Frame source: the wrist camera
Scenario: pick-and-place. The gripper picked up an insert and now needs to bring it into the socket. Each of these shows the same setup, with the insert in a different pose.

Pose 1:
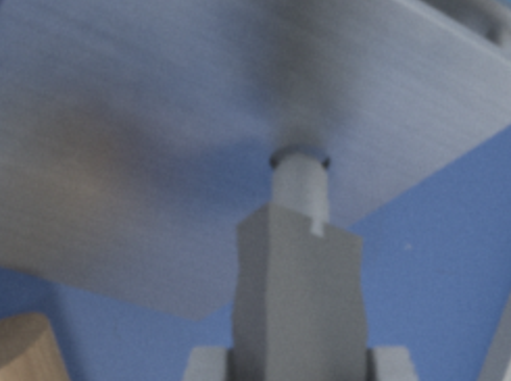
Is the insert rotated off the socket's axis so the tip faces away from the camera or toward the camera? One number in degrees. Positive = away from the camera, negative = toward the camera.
0
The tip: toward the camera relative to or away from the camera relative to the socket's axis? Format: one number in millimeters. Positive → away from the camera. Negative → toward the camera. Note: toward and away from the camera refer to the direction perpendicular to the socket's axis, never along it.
0
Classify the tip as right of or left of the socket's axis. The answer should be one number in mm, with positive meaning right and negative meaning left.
0
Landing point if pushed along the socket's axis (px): (299, 161)

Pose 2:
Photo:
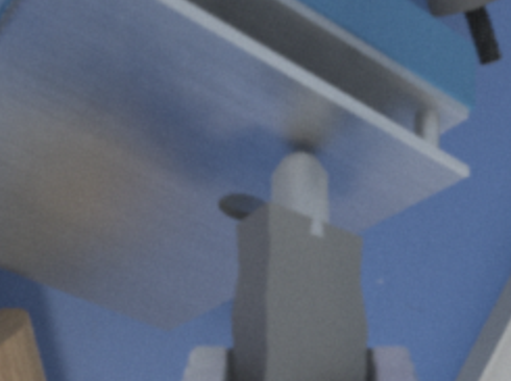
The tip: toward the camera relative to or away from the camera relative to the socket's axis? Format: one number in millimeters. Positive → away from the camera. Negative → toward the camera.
-23
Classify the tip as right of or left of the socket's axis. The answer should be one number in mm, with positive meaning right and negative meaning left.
9
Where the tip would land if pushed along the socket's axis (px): (301, 153)

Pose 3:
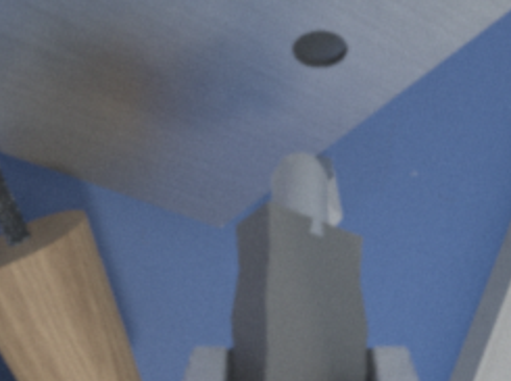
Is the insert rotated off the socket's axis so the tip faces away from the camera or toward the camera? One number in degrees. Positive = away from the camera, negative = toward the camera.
0
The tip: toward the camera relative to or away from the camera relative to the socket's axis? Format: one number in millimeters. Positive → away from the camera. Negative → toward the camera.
1
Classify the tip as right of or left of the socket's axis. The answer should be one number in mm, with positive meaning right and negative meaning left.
-4
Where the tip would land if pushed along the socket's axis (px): (299, 53)

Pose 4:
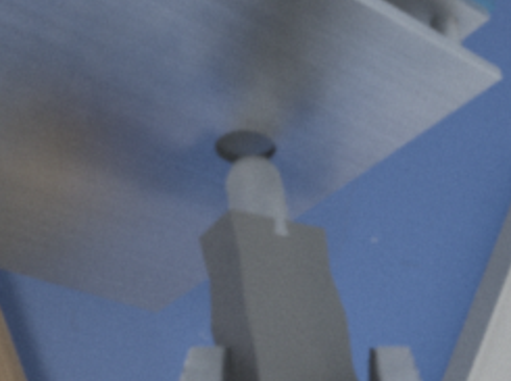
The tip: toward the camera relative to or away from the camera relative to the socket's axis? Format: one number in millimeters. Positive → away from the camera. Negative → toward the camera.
2
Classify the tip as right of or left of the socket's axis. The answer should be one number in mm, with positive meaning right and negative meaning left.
1
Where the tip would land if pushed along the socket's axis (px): (251, 154)

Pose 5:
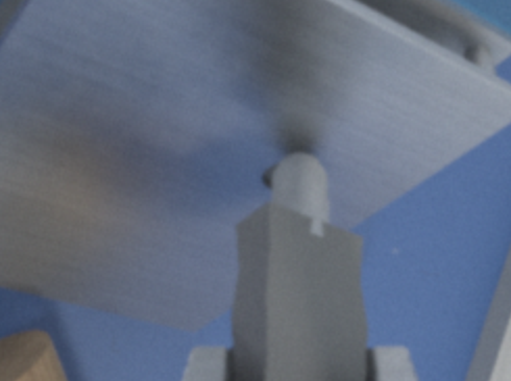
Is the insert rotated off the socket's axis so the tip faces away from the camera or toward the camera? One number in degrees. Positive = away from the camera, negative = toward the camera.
0
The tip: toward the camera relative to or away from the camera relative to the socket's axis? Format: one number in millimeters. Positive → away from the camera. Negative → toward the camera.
-7
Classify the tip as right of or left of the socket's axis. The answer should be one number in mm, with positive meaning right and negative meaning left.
2
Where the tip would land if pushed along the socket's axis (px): (299, 155)

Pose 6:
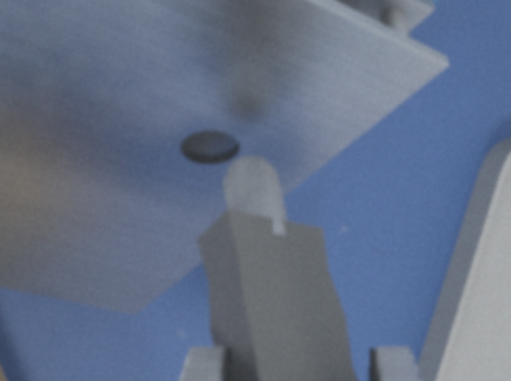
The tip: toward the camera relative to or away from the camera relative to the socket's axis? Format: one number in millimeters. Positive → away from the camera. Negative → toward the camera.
-3
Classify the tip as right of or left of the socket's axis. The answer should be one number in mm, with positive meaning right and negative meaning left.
7
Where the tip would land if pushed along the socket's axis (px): (246, 138)

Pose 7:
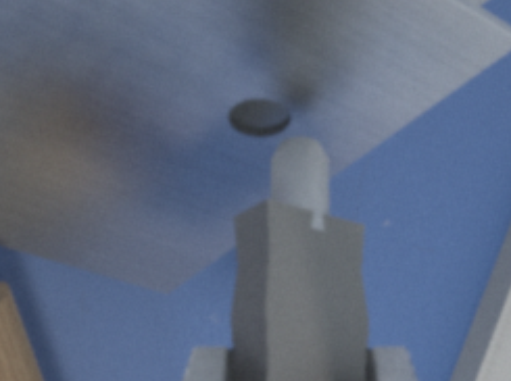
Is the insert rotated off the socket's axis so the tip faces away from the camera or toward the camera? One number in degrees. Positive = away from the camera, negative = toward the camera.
-10
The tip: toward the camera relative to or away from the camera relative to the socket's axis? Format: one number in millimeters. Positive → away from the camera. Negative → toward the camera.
1
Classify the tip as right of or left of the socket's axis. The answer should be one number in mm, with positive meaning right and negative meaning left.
7
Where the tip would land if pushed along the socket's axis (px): (299, 121)

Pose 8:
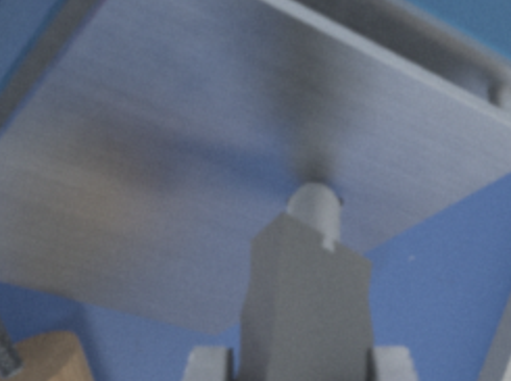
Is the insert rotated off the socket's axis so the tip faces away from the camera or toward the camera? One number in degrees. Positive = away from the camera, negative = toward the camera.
15
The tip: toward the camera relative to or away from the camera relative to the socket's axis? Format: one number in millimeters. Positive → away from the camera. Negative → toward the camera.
-5
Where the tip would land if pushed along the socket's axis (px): (314, 188)
